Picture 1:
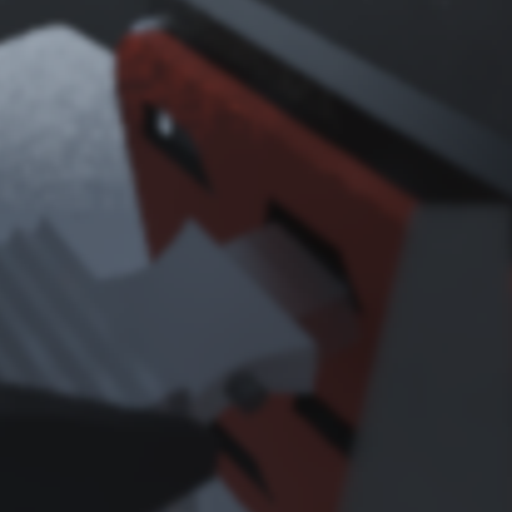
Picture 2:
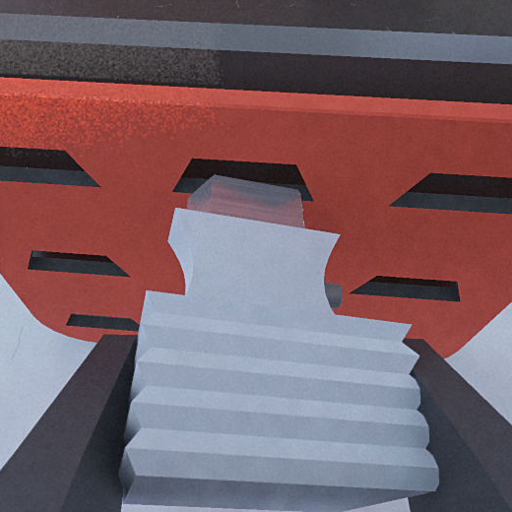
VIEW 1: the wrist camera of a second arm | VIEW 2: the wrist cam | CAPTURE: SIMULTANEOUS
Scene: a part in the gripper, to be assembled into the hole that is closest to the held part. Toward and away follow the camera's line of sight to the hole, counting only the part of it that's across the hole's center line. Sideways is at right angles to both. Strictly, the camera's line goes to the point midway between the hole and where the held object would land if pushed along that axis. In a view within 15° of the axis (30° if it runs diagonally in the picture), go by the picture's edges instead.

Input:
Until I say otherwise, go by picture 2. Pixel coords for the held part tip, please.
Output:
(251, 193)

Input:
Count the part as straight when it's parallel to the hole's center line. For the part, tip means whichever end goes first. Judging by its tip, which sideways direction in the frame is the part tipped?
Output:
Left

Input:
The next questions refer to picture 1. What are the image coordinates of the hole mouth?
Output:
(306, 248)

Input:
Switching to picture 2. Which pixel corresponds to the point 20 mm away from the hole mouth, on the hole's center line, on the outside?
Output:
(234, 270)

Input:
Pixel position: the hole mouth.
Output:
(243, 179)

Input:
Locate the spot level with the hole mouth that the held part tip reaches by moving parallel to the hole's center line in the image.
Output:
(252, 190)

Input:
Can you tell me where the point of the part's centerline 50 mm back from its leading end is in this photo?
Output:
(258, 489)

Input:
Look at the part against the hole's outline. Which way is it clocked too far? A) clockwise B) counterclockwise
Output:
A

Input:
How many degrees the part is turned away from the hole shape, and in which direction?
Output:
13° clockwise

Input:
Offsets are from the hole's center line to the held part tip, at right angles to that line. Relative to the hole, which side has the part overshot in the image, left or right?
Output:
Right

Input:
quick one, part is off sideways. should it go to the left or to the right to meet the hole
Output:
to the left

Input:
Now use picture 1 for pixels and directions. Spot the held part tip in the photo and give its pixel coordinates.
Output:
(311, 272)

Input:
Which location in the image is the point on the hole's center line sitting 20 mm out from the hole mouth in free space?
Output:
(182, 303)

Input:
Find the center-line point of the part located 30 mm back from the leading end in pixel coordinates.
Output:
(128, 363)

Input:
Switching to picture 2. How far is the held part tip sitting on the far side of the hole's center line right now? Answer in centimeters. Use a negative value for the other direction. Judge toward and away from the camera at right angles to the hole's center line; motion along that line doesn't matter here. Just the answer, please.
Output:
0.3

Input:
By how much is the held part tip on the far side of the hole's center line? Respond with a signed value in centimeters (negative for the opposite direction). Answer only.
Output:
0.3

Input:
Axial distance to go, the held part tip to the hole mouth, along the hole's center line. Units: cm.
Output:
0.1 cm

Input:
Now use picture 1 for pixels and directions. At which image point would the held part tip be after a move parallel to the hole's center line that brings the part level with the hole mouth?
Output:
(316, 270)
